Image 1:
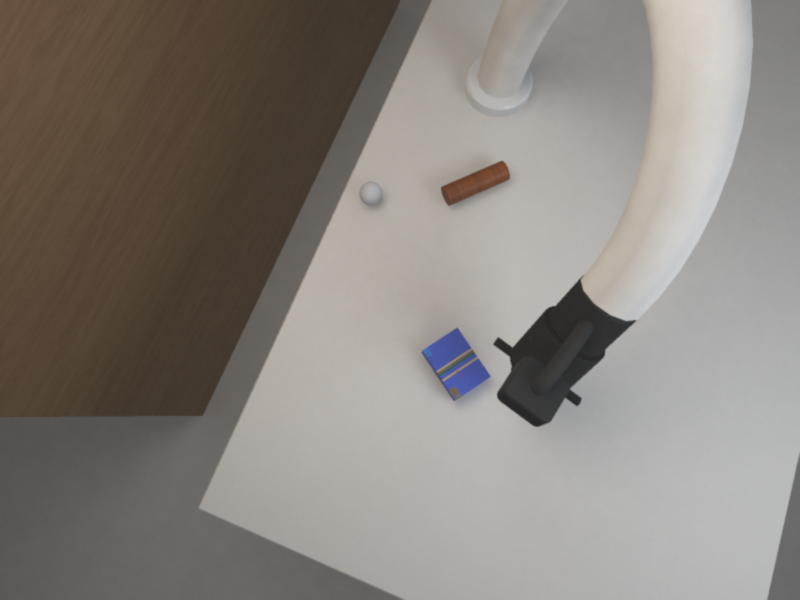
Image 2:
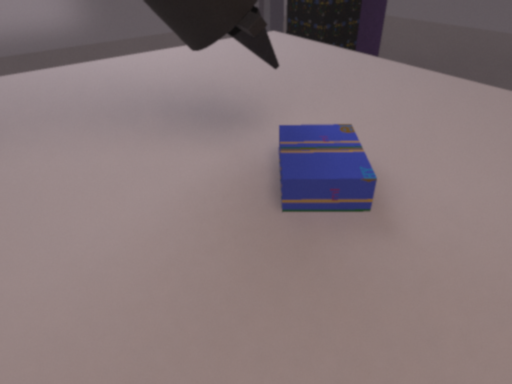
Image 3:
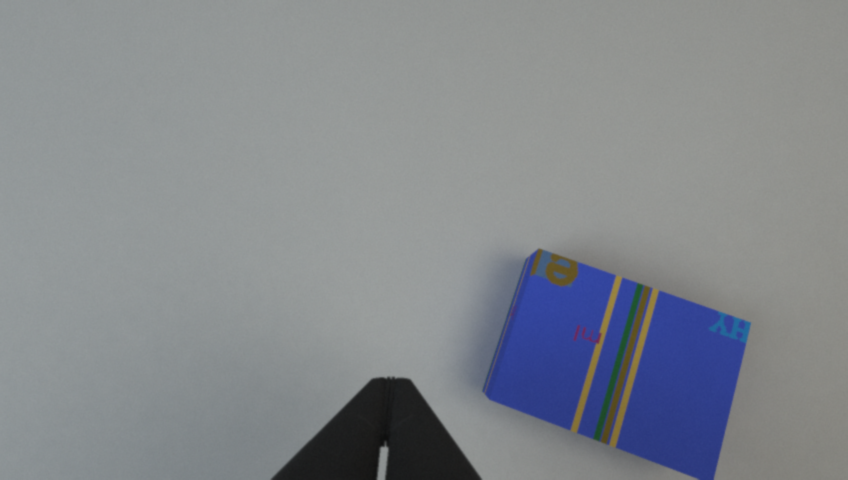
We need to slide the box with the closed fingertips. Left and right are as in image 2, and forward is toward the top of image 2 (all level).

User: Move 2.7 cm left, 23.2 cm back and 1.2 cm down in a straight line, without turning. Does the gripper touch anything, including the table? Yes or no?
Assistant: No
